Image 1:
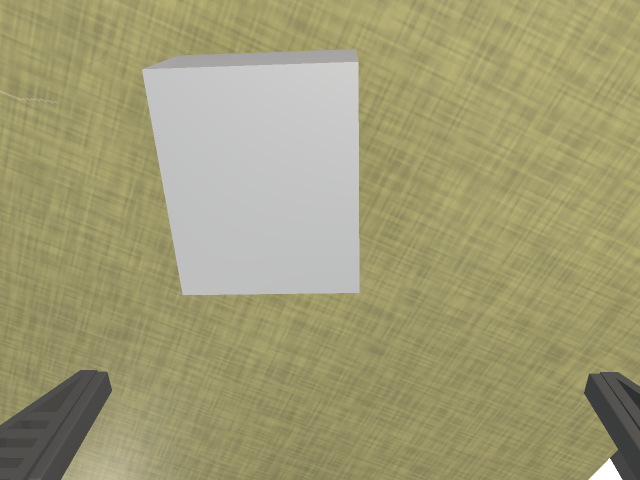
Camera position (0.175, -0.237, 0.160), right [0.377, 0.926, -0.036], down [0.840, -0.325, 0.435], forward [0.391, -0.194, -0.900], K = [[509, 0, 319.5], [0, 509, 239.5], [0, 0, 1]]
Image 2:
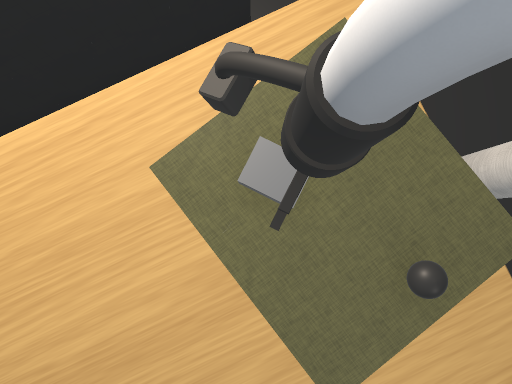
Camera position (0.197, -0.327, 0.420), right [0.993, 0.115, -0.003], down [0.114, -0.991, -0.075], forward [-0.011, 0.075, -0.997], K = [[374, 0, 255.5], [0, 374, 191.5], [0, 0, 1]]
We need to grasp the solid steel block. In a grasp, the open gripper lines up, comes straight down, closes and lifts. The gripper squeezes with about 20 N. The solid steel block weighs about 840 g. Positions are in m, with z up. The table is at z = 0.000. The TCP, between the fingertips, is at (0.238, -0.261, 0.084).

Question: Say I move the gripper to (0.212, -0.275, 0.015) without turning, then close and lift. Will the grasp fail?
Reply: No.

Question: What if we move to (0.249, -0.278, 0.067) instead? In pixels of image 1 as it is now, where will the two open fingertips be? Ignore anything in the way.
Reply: (103, 384) and (485, 386)

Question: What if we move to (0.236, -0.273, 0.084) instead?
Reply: (55, 389) and (519, 392)
